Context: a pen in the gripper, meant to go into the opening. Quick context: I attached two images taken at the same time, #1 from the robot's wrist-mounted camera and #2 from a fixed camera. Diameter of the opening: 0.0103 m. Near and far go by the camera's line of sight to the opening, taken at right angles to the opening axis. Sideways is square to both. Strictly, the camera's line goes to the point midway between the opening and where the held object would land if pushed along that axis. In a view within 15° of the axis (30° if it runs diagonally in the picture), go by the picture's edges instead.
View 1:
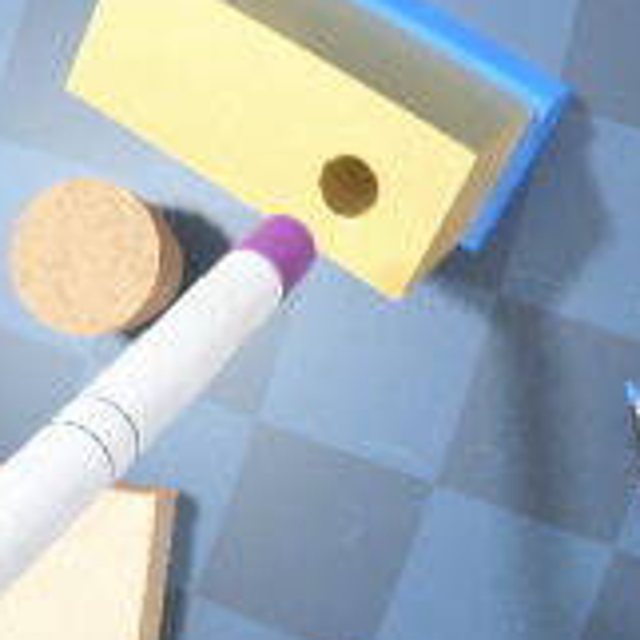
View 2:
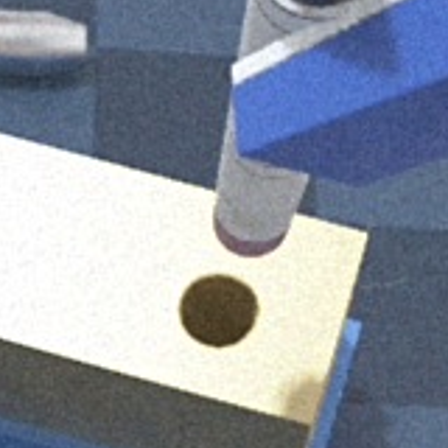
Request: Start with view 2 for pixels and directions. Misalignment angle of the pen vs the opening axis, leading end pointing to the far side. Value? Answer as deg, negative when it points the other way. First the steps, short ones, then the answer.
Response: Leading end at (250, 221)
50 mm back along its center line: (273, 134)
If it were straight, that would be at (269, 50)
The difference has a component of 79.8 px to the near side
At about 9.22 px/mm, that's 79.8 / 9.22 = 8.7 mm
Its tail end leans asin(8.7 / 50) = 10° that way, so its leading end points to the far side
Final answer: 10

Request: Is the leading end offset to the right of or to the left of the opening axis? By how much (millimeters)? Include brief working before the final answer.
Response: Leading end at (250, 221), opening at (218, 309)
Gap along the axis ≈ 33.1 mm
Pushed straight in, it lands at (241, 306)
Its miss has a component of 22.6 px right
Scale that way ≈ 7.53 px/mm
Offset = 22.6 / 7.53 = 3.0 mm
Final answer: right, 3.0 mm

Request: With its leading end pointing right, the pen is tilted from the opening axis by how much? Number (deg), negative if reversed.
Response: -1

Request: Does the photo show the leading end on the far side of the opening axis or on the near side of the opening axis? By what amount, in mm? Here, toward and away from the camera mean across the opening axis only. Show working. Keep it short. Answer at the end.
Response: View 2: leading end at (250, 221), opening at (218, 309)
View 1: leading end at (287, 242), opening at (347, 187)
Let g be the gap along the axis, d the offset away from view 2's camera, and s the offset to the right in view 2
s ≈ 3.0 mm
In view 2 it looks 10.9 mm out along the axis: 0.31 g + 0.95 d - 0.01 s = 10.9
In view 1 it looks 11.0 mm out along the axis: 0.4 g - 0.72 d - 0.57 s = 11.0
Solving: g = 33.1 mm, d = 0.7 mm
Final answer: far side, 0.7 mm
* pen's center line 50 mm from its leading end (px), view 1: (106, 429)
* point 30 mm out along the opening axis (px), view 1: (275, 234)
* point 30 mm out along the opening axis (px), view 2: (224, 234)
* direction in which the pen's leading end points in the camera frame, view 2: [0.11, 0.12, 0.99]
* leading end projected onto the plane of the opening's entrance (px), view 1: (365, 189)
